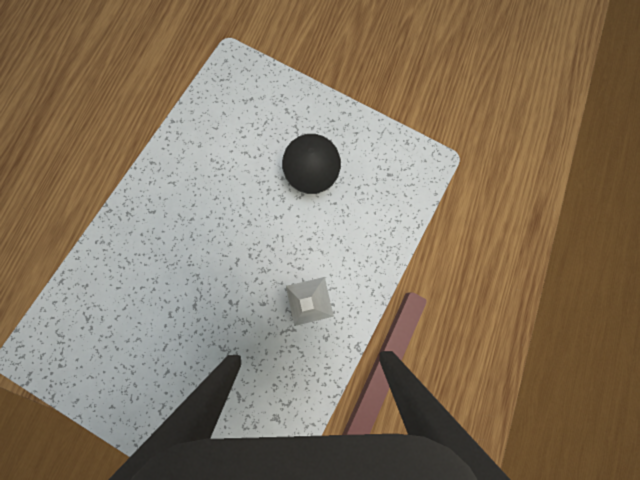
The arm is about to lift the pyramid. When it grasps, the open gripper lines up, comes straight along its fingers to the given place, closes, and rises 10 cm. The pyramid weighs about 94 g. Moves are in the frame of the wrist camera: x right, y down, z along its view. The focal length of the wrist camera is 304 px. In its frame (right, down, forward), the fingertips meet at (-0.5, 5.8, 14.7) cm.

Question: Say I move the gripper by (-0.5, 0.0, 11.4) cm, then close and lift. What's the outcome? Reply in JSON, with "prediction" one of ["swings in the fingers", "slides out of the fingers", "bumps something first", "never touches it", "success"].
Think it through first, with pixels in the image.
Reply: Open fingertips: (270, 307) and (348, 306)
Their height above the table: 9.3 cm
Way in: clear.
The fingers overlap it by 2.2 cm from their tips.
Width at the pads: 1.7 cm
Once gripped, the pads press on it about 15° from head-on.
Weight: about 94 g
Center of mass: (309, 301)
The pads can hold that.
Answer: {"prediction": "success"}

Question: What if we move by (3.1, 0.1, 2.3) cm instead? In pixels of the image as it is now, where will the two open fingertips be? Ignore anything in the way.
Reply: (306, 345) and (426, 342)

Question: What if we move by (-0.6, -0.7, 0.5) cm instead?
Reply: (231, 342) and (365, 339)

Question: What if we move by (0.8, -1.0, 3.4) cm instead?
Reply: (269, 320) and (382, 318)

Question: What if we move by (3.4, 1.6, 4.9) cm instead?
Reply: (313, 354) and (417, 352)

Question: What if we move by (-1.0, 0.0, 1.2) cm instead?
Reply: (228, 351) and (356, 348)

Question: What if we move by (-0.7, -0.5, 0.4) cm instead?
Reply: (228, 347) and (363, 344)

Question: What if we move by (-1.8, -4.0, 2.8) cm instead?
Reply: (222, 271) and (338, 269)

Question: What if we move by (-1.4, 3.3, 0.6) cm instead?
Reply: (216, 421) and (349, 417)
